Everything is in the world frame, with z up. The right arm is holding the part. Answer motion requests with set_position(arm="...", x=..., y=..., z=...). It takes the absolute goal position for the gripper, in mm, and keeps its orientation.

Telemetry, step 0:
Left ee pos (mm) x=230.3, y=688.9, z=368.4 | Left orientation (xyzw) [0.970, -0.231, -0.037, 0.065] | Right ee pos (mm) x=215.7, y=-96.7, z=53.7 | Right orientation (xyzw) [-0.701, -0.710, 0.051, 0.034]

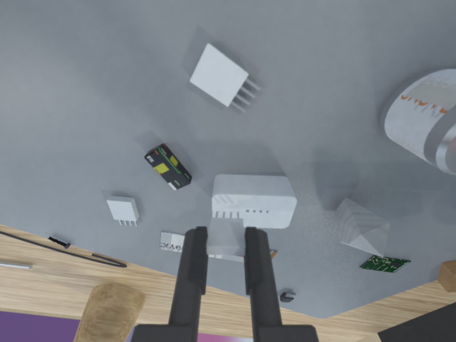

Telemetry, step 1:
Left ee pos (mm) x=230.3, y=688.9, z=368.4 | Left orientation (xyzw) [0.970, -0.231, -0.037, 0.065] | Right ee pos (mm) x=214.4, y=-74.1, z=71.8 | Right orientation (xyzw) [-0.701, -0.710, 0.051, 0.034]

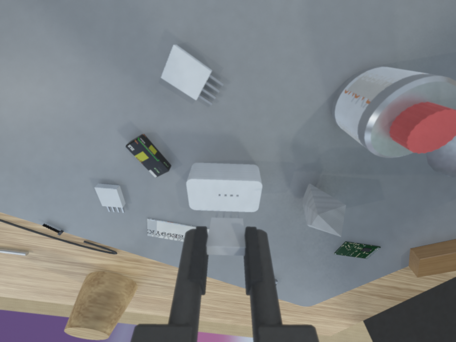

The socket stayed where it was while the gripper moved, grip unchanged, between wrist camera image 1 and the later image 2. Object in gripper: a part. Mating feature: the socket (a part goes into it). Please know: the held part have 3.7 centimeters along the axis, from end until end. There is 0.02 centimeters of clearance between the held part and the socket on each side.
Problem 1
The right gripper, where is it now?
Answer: x=214.4, y=-74.1, z=71.8

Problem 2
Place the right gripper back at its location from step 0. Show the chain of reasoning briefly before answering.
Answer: Now at x=214.4, y=-74.1, z=71.8
Move by x=1.3, y=-22.6, z=-18.1
x: 214.4 + 1.3 = 215.7
y: -74.1 - 22.6 = -96.7
z: 71.8 - 18.1 = 53.7
Answer: set_position(arm="right", x=215.7, y=-96.7, z=53.7)

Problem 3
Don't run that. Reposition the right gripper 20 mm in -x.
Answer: set_position(arm="right", x=194.4, y=-74.1, z=71.8)
